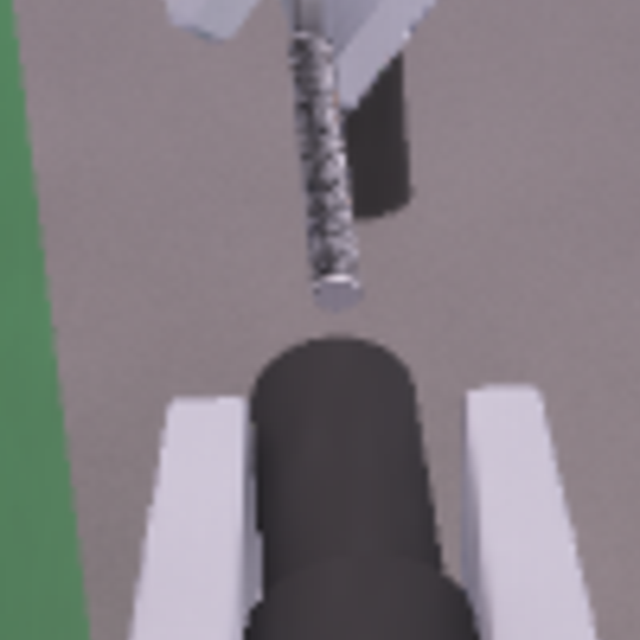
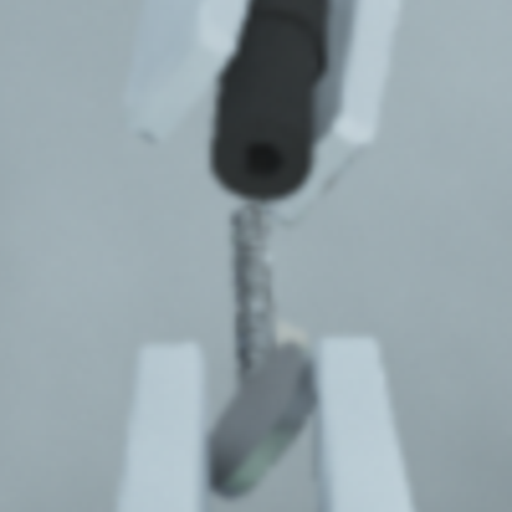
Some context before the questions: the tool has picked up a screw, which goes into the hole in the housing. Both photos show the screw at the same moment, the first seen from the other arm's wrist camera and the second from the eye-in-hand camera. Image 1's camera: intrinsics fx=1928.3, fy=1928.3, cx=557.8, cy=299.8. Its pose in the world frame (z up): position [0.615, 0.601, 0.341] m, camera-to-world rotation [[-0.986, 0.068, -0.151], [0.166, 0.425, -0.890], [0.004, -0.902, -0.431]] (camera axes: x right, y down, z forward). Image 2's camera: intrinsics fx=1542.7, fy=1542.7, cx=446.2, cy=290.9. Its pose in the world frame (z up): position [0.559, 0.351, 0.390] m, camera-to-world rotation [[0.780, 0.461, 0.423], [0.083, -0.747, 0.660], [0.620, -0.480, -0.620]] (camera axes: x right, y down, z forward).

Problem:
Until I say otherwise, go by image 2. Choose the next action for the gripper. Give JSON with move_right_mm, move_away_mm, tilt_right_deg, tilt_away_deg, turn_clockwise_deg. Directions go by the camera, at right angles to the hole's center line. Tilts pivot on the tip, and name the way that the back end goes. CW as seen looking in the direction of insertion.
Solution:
{"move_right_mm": 0.9, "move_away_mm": 0.7, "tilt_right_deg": -4, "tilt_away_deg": 7, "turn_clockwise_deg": 0}

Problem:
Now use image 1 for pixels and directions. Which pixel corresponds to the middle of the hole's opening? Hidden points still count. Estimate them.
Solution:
(333, 400)

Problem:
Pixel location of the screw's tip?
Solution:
(337, 296)

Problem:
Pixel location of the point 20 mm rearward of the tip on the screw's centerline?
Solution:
(319, 129)

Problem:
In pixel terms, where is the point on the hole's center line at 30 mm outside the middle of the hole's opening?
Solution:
(308, 170)

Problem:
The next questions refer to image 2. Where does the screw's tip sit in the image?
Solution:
(248, 217)

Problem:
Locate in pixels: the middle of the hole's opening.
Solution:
(261, 160)

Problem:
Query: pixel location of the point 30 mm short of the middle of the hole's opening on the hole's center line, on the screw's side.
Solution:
(249, 329)

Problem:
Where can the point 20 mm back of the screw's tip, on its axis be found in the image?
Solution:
(255, 319)

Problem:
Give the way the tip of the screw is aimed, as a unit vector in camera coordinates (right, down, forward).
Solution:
[-0.14, -0.54, 0.83]

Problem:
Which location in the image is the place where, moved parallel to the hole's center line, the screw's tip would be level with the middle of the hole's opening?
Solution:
(253, 154)

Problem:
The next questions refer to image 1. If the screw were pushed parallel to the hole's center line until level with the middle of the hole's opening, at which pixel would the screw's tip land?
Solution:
(349, 397)
